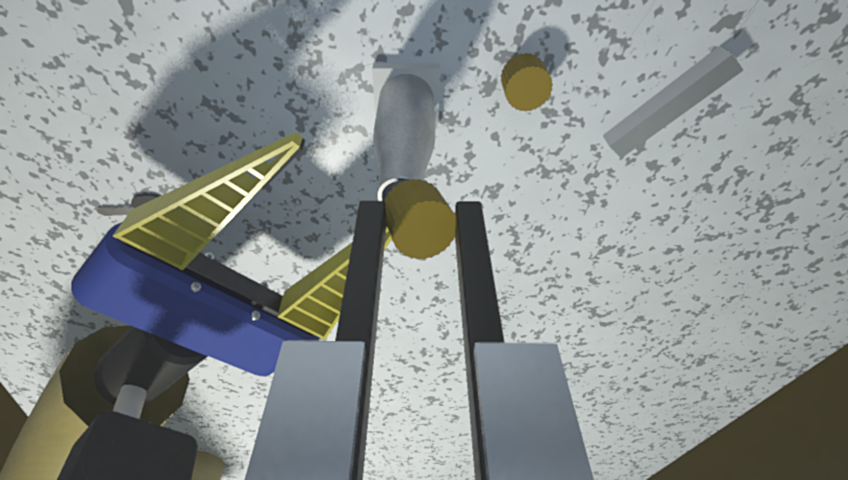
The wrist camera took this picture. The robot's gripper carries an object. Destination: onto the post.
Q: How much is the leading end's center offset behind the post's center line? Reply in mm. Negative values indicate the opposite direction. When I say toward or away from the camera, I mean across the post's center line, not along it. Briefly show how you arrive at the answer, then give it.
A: Leading end at (412, 207), post at (400, 196)
Gap along the axis ≈ 6.6 mm
Pushed straight on, it lands at (412, 196)
Its miss has a component of 1.0 px toward the viewer
Scale that way ≈ 2.12 px/mm
Offset = 1.0 / 2.12 = 0.5 mm
Answer: -0.5

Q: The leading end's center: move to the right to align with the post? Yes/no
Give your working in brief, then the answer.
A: Leading end at (412, 207), post at (400, 196)
Gap along the axis ≈ 6.6 mm
Pushed straight on, it lands at (412, 196)
Its miss has a component of 12.1 px to the right
Scale that way ≈ 2.64 px/mm
Offset = 12.1 / 2.64 = 4.6 mm
Answer: No

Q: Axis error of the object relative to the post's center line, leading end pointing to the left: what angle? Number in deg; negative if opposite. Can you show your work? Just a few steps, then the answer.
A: Leading end at (412, 207)
10 mm back along its center line: (419, 220)
If it were straight, that would be at (412, 225)
The difference has a component of 7.1 px to the right
At about 2.87 px/mm, that's 7.1 / 2.87 = 2.5 mm
Its rear end leans asin(2.5 / 10) = 14° that way, so its leading end points to the left
Answer: 14

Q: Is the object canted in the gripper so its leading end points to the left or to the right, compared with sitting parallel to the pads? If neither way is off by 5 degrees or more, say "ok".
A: Left

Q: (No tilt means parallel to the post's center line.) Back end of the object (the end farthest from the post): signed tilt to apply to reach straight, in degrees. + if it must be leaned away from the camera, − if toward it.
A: 11°
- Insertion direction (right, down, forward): [0.01, -0.66, 0.75]
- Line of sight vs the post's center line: 37 degrees
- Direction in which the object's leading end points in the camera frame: [-0.25, -0.50, 0.83]
